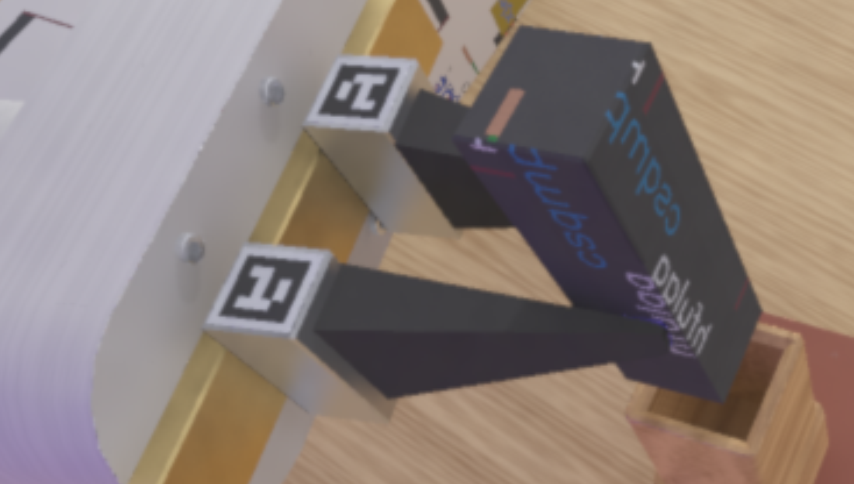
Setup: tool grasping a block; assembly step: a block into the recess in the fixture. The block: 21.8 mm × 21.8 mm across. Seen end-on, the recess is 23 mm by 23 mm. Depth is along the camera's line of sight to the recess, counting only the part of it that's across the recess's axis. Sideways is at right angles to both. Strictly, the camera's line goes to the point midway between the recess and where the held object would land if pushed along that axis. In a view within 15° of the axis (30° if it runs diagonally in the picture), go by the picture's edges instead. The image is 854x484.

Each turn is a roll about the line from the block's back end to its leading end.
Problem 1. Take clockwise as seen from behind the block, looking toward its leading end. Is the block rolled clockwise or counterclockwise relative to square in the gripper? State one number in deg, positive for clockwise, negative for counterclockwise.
9

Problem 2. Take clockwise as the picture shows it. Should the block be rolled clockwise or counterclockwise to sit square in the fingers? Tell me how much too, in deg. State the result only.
9° counterclockwise
